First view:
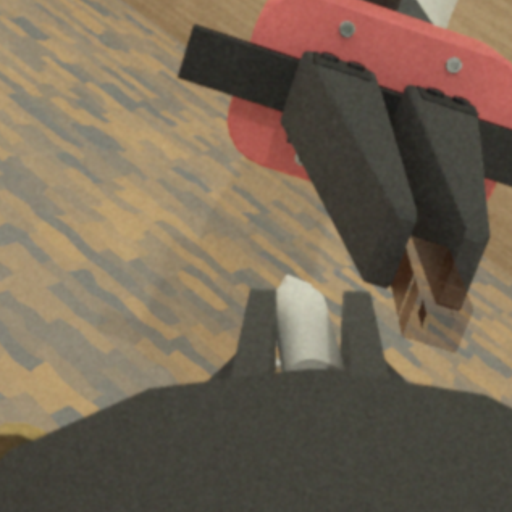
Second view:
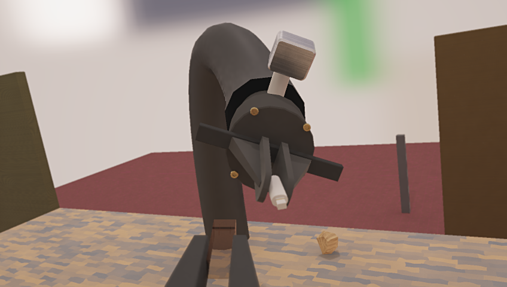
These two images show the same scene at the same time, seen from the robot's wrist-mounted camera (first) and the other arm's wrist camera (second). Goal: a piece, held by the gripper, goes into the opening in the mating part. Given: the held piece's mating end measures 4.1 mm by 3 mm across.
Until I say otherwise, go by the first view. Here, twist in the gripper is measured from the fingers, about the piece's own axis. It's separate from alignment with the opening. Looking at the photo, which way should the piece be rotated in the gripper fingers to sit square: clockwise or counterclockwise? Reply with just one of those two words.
counterclockwise

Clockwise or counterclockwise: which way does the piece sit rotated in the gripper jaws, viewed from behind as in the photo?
Clockwise

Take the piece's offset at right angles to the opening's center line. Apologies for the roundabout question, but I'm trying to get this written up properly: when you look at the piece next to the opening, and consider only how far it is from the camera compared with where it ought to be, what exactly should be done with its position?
Move it farther from the camera

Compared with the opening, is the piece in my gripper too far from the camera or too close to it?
It's too close to the camera.

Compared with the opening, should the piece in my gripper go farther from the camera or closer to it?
It should go farther from the camera.

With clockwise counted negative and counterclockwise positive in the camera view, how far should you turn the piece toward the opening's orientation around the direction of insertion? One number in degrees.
+8°

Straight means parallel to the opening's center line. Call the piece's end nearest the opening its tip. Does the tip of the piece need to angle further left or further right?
Further right

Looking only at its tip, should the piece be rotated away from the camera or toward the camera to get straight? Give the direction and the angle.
Away from the camera, 2°

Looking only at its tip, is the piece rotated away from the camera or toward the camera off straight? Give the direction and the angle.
Toward the camera, 2°

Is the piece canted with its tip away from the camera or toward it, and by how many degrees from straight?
Tip toward the camera, 2°

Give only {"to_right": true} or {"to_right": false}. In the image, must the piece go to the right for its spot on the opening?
{"to_right": true}

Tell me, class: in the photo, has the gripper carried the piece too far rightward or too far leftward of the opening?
It has carried it too far leftward.

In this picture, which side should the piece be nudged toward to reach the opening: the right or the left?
It should be nudged toward the right.
